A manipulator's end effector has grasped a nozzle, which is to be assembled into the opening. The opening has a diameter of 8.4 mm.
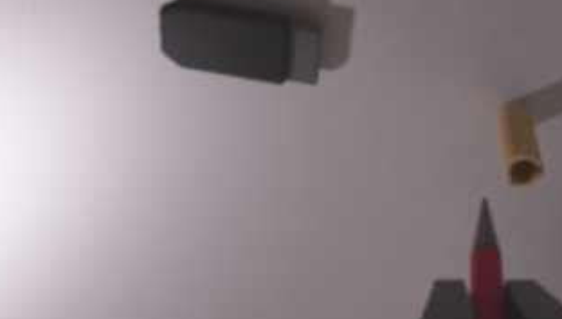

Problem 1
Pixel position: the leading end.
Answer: (484, 199)
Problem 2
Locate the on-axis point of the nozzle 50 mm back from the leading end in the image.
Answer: (486, 290)
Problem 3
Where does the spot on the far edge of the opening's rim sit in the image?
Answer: (525, 183)
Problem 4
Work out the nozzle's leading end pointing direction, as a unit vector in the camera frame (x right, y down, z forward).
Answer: [0.07, -0.42, 0.90]
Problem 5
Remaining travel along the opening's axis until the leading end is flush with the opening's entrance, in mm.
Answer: 3 mm
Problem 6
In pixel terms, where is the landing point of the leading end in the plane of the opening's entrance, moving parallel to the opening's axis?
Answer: (484, 194)
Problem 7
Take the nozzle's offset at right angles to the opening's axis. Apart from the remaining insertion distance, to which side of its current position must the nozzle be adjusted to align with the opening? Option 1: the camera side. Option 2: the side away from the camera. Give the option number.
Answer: 1
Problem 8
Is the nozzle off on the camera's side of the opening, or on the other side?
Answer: the other side
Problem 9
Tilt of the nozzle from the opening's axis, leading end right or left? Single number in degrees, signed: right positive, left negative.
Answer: 1
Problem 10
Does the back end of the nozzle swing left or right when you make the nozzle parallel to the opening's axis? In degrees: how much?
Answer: right, 1 degree
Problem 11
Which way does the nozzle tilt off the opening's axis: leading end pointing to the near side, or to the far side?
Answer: far side
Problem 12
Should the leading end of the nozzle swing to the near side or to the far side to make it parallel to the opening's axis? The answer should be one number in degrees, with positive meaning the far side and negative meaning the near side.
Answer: -9
